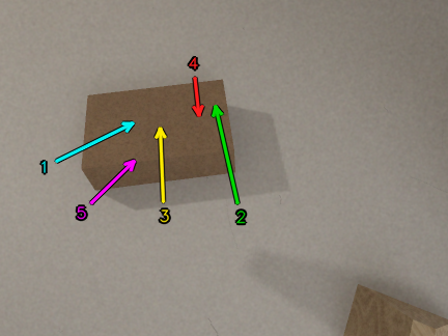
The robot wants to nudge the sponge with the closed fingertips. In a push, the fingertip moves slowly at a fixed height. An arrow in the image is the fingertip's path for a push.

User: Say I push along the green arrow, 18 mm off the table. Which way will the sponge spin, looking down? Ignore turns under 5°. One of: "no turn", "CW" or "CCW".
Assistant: CCW
